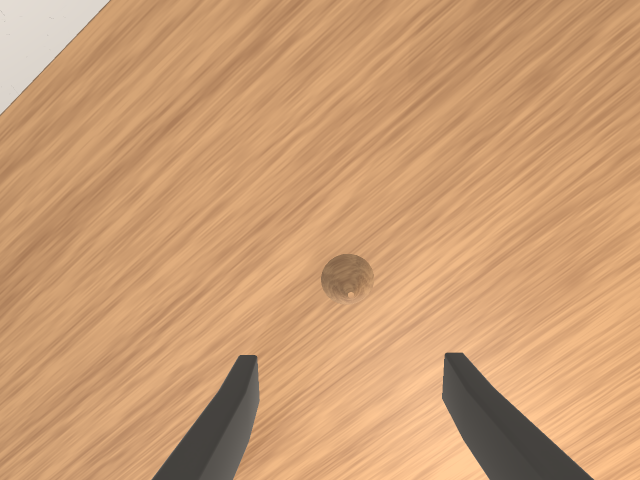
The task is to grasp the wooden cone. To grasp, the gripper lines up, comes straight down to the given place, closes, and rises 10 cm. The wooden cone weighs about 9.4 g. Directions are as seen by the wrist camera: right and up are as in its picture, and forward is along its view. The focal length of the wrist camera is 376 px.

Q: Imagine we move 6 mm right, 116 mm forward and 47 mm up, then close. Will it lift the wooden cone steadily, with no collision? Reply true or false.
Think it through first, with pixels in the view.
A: Open fingertips: [295, 249] and [397, 247]
Their height above the table: 19 mm
Way in: clear.
Between the pads: nothing. They close 8 mm to the side of it.
Answer: false

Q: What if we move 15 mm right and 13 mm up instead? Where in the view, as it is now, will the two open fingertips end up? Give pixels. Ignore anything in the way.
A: [296, 346] and [481, 343]
